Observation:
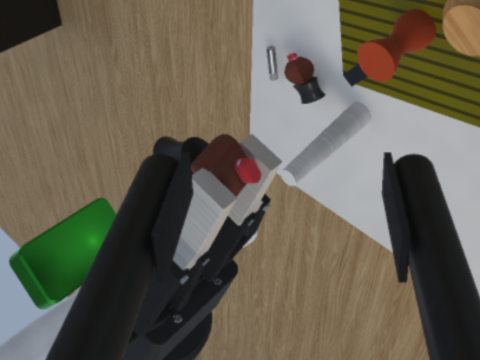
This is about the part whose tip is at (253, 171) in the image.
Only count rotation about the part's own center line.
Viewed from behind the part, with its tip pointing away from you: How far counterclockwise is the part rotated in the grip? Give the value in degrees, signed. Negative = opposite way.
-14
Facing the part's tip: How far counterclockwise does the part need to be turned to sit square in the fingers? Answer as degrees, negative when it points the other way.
-14
